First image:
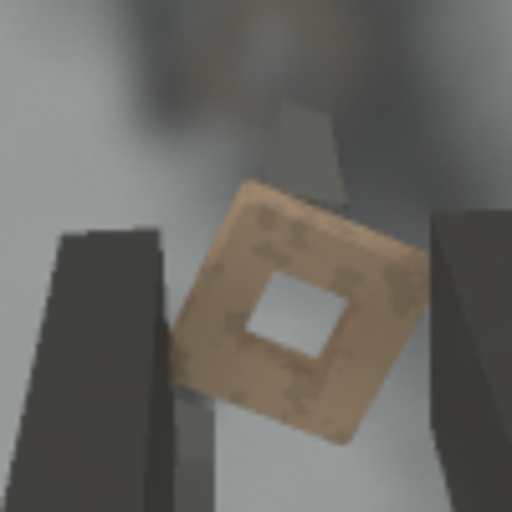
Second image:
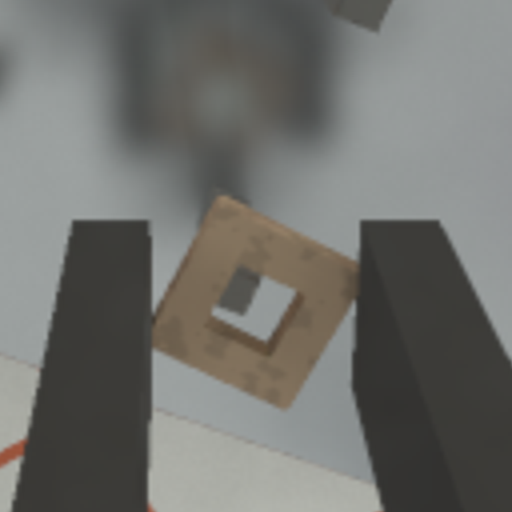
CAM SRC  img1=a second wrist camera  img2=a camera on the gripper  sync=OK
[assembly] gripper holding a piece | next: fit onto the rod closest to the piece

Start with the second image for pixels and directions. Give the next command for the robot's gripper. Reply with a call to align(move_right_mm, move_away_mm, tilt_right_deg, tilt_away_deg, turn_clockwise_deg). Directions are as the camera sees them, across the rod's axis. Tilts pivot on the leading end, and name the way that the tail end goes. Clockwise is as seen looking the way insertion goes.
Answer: align(-2.5, 4.0, 0, 3, -5)

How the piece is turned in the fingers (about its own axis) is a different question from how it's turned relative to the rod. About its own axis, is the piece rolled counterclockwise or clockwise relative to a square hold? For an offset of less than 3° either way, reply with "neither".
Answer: Clockwise
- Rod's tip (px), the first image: x=308, y=222
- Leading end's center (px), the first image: x=295, y=303
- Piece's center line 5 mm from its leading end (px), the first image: x=298, y=326
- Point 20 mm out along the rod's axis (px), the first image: x=317, y=296
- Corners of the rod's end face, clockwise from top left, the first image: x=293, y=193, x=339, y=208, x=322, y=251, x=277, y=236
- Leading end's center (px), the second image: x=252, y=296
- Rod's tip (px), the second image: x=233, y=292
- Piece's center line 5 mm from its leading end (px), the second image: x=254, y=310
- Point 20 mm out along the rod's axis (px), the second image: x=240, y=356
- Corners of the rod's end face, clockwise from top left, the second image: x=223, y=269, x=257, y=282, x=242, y=313, x=208, y=301
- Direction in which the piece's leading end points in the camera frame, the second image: [0.00, -0.37, 0.93]
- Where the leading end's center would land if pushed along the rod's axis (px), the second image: x=247, y=262
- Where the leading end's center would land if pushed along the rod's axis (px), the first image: x=291, y=262
